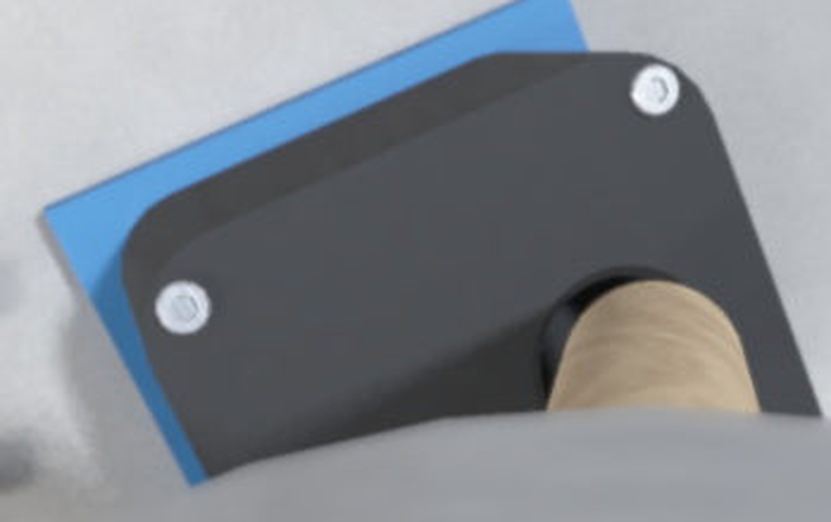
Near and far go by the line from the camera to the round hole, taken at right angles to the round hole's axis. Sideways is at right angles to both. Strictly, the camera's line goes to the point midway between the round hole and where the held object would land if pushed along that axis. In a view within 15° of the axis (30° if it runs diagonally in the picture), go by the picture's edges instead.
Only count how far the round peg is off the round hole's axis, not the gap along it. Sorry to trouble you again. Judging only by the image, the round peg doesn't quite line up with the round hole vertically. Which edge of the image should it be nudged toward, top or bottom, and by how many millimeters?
Bottom, 0.9 mm
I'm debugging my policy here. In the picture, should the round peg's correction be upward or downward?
Downward
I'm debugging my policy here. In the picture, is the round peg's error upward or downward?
Upward
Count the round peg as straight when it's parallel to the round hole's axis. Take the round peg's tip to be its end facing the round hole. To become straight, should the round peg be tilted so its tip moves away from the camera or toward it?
It should be tilted so its tip moves toward the camera.
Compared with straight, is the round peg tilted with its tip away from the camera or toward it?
It's tilted with its tip away from the camera.
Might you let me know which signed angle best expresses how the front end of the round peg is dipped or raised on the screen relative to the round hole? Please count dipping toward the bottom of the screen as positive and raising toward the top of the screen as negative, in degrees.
-10°
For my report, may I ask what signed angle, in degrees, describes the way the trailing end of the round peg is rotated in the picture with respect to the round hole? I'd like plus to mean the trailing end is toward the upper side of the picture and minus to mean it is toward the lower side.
-10°
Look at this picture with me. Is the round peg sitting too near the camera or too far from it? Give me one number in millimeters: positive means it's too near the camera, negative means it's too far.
+1.6 mm
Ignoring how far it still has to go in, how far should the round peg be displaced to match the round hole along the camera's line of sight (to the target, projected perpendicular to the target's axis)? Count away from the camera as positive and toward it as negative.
+1.6 mm
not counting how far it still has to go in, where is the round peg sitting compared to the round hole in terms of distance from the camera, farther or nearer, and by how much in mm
nearer, 1.6 mm
